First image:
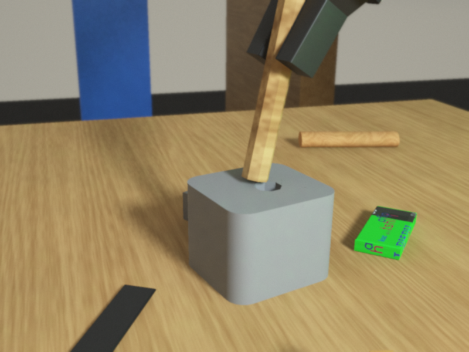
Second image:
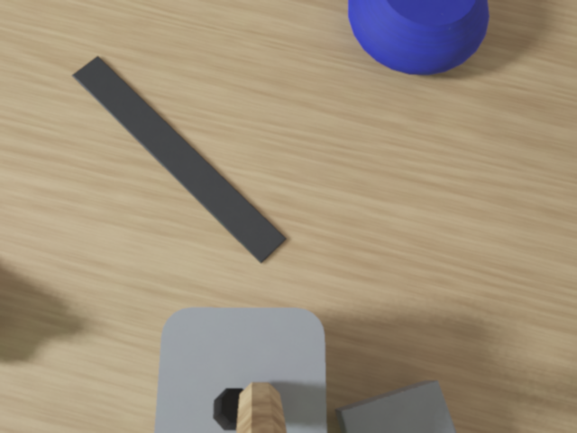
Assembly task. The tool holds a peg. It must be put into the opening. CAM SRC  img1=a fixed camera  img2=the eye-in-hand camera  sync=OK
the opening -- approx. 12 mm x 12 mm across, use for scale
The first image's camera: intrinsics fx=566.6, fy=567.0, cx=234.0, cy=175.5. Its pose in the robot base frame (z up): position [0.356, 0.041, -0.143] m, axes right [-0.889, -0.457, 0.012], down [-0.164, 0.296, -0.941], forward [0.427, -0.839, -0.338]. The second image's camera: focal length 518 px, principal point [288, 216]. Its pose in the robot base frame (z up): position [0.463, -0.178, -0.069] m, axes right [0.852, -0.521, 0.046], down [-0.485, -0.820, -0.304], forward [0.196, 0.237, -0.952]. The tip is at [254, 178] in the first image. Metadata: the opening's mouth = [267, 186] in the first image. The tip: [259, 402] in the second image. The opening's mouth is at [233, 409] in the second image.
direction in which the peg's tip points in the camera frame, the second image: [-0.07, 0.07, 1.00]
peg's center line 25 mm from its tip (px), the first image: [266, 125]
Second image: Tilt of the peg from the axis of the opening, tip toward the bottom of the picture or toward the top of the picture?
up
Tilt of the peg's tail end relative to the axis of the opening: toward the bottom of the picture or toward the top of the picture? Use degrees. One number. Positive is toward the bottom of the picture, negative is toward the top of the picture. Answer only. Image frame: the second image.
13
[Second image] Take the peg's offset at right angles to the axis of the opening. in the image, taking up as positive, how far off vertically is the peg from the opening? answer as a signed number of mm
+2 mm
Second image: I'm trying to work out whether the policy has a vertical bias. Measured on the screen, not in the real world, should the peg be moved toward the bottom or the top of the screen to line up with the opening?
Bottom
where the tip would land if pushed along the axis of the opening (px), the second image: [259, 401]
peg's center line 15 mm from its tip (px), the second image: [260, 418]
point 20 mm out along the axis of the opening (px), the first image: [269, 143]
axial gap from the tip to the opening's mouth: 2 mm
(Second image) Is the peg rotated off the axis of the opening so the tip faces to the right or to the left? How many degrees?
left, 1°
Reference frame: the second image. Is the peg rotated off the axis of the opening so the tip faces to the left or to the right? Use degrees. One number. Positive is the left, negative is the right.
1
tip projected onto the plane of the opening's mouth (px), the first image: [254, 181]
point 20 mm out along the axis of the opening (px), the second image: [229, 413]
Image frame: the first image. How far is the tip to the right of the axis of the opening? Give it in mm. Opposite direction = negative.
-6
